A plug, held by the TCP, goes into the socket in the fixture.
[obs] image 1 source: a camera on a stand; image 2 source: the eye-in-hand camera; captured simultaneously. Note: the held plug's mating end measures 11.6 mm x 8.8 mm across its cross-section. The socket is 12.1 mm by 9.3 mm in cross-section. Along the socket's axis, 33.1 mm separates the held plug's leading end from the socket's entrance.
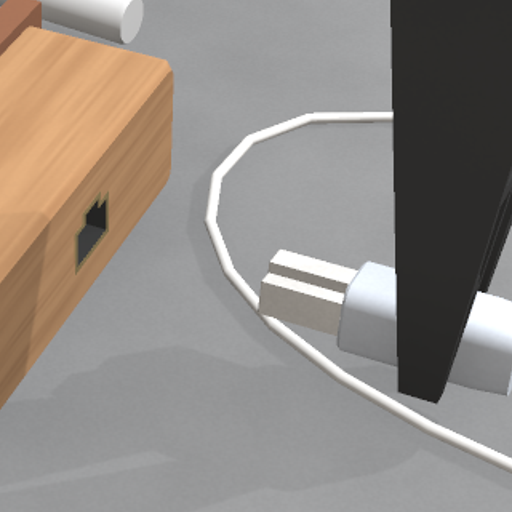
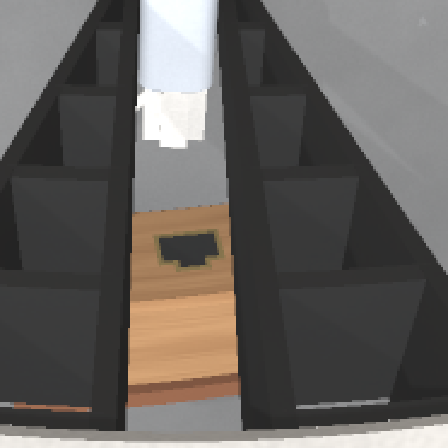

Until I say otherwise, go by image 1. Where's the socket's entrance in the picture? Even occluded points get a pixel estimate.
(91, 232)

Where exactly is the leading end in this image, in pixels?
(270, 281)

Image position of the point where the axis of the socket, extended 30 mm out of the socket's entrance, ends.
(248, 277)

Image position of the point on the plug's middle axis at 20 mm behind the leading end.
(378, 312)

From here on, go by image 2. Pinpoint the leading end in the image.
(173, 129)

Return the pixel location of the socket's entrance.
(188, 246)

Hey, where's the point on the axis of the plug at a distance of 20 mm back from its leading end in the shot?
(176, 50)

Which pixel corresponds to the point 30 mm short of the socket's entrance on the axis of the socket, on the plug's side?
(192, 148)

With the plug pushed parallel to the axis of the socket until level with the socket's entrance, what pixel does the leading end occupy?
(170, 240)

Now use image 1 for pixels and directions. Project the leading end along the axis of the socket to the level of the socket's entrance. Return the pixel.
(100, 233)

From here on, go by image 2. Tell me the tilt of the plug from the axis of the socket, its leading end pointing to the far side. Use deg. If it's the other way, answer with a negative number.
0.6

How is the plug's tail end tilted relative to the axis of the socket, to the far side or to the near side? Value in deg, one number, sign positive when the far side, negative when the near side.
-0.6

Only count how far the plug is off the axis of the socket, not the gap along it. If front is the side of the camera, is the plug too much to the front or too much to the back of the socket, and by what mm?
Too much to the back, 2 mm.

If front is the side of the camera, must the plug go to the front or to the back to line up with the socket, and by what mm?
To the front, 2 mm.
